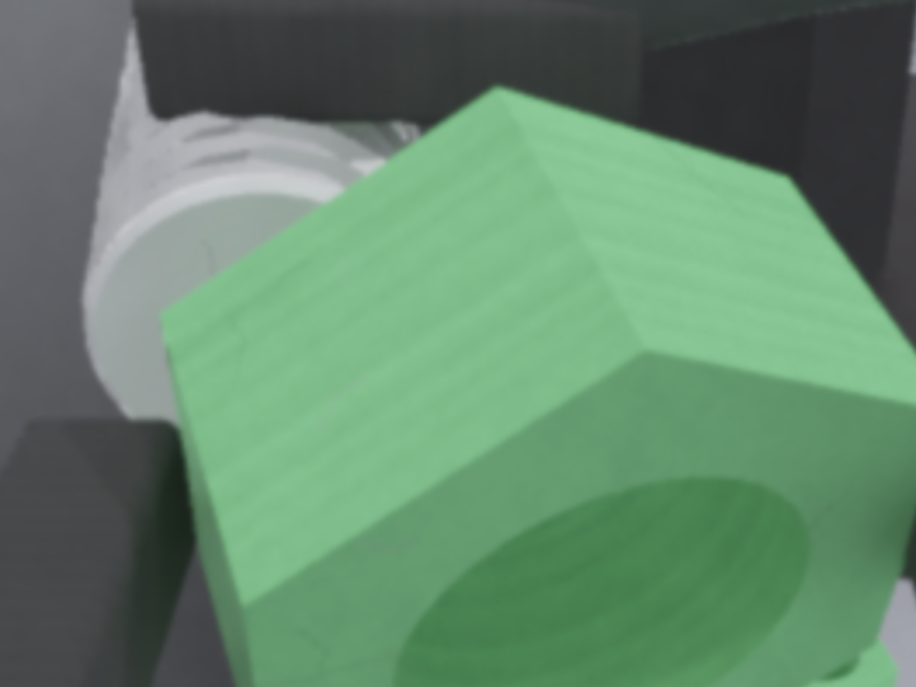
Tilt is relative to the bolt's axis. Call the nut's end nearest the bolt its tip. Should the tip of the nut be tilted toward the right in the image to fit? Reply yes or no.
yes
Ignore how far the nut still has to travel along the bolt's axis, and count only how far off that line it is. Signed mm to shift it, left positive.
13.8 mm
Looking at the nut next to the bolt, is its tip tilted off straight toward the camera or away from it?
Its tip is tilted off toward the camera.
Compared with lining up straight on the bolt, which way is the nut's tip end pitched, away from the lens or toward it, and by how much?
Toward the lens, 11.0°
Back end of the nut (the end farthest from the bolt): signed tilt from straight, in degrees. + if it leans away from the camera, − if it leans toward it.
11.0°
